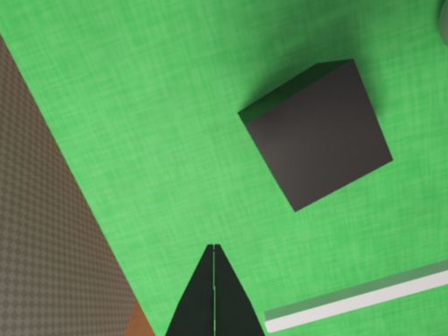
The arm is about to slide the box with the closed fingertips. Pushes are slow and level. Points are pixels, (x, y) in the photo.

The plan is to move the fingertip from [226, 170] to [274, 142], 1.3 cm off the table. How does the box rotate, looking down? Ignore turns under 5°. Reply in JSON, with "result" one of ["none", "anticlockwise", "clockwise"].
{"result": "none"}
